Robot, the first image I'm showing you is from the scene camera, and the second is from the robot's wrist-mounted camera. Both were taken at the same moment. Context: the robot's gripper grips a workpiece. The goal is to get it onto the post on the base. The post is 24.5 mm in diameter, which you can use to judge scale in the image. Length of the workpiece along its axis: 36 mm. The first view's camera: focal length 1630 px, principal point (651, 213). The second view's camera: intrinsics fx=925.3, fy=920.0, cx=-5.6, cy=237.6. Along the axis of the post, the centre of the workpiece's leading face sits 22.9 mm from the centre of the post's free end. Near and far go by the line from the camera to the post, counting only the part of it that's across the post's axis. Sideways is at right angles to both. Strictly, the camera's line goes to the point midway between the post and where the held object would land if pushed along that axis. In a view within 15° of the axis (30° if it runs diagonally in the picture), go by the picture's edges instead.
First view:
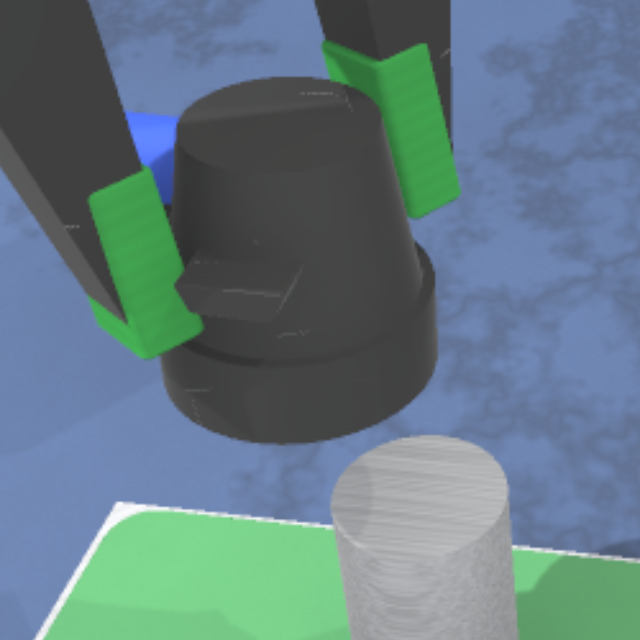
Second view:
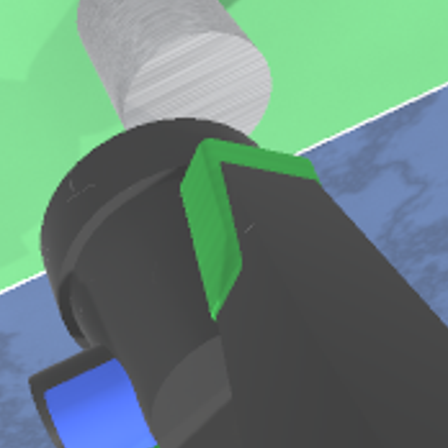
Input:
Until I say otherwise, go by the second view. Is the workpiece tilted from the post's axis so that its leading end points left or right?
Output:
Left
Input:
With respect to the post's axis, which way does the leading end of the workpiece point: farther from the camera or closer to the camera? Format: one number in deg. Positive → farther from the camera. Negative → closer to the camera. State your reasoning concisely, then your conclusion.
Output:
If it were straight, the workpiece would be seen about 42° from end-on
It's seen about 39° from end-on
Its rear end leans 42 - 39 = 3° closer to the camera, so its leading end points farther from the camera
Answer: 3
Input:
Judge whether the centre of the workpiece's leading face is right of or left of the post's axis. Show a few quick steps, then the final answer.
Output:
Leading end at (160, 226), post at (197, 102)
Gap along the axis ≈ 22.9 mm
Pushed straight on, it lands at (120, 142)
Its miss has a component of 87.2 px left
Scale that way ≈ 6.3 px/mm
Offset = 87.2 / 6.3 = 13.8 mm
Answer: Left
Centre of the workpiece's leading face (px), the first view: (302, 358)
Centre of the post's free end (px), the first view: (419, 494)
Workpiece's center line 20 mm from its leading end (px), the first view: (290, 231)
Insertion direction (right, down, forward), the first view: [0.00, 0.83, 0.56]
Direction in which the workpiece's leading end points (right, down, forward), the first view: [-0.04, 0.85, 0.53]
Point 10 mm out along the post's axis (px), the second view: (218, 134)
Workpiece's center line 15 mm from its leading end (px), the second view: (194, 289)
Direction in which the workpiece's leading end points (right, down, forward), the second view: [-0.16, -0.57, 0.81]
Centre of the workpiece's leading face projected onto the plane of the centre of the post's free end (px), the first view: (322, 486)
